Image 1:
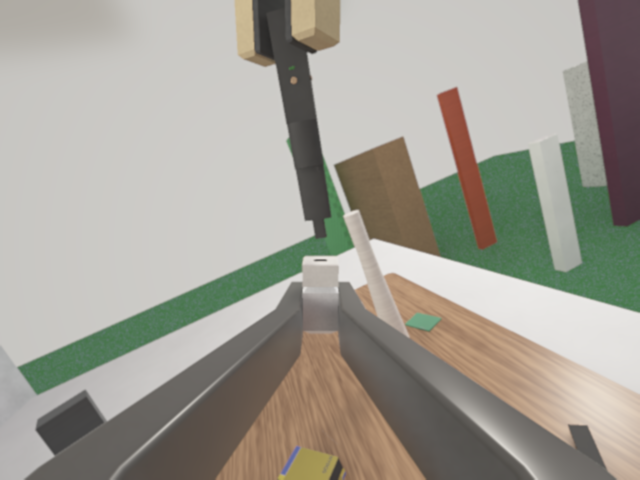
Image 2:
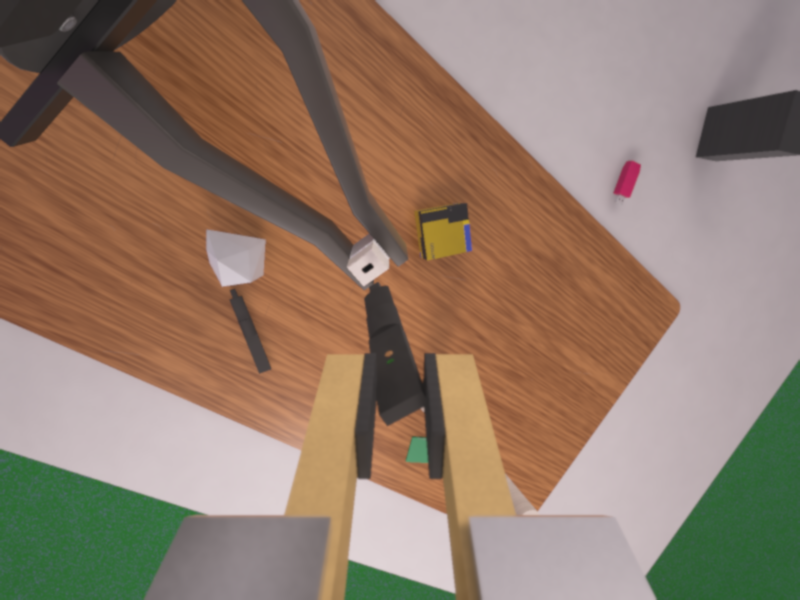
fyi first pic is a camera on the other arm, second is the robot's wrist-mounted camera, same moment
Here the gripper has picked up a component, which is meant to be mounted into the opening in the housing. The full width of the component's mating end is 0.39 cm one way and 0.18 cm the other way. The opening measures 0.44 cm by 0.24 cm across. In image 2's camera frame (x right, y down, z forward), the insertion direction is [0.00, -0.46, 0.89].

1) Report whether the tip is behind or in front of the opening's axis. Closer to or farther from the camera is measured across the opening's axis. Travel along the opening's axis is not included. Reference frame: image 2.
Behind

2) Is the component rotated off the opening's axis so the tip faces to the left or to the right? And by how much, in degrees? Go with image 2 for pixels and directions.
7° left

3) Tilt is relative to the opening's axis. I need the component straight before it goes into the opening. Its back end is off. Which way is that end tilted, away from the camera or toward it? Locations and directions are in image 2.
Toward the camera.

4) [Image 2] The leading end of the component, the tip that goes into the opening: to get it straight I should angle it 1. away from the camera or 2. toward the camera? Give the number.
2

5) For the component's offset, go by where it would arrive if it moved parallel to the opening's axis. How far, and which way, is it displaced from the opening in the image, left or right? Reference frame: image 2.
3.2 mm right

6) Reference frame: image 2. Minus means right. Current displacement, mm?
-3.2 mm

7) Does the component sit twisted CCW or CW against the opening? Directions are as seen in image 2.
It sits twisted 9° CW.

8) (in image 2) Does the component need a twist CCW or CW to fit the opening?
It needs a 9° twist CCW.

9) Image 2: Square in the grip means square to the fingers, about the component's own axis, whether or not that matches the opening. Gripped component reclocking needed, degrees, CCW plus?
-29°
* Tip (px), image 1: (321, 237)
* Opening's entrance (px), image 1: (320, 260)
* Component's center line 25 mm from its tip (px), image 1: (308, 158)
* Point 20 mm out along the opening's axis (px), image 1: (320, 195)
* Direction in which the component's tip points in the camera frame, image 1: [0.16, 0.96, 0.21]
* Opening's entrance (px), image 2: (367, 268)
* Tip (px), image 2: (374, 286)
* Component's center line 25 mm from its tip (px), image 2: (382, 318)
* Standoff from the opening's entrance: 6.2 mm
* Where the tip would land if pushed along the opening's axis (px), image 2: (375, 278)
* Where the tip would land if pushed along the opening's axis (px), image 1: (321, 256)

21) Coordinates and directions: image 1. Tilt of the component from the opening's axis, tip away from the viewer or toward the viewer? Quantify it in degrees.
1° toward

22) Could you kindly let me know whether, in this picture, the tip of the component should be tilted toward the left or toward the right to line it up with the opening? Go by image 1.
The tip should be tilted toward the left.

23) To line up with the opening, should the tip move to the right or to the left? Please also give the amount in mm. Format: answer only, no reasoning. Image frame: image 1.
0.2 mm left
